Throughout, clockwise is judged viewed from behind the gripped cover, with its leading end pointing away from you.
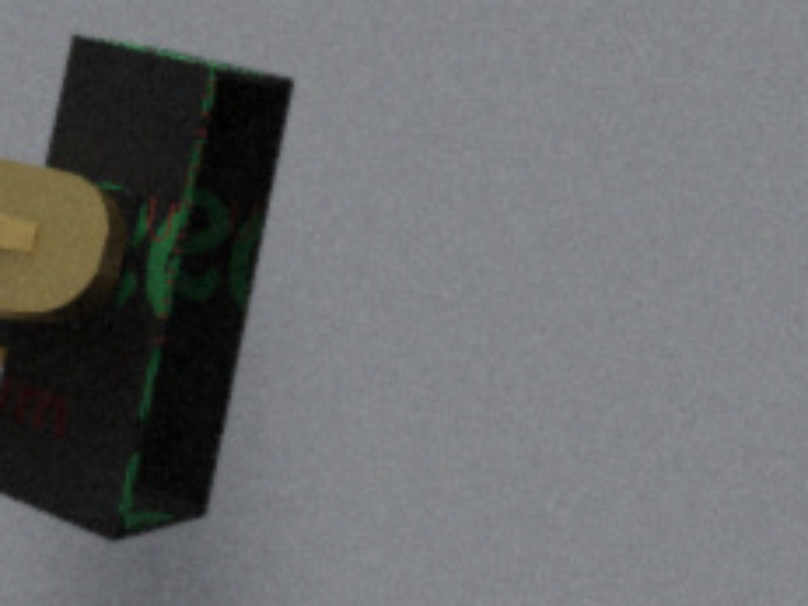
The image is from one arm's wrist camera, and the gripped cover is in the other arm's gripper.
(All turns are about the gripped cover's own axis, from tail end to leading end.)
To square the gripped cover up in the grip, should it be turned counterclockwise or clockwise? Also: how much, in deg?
17.0° counterclockwise
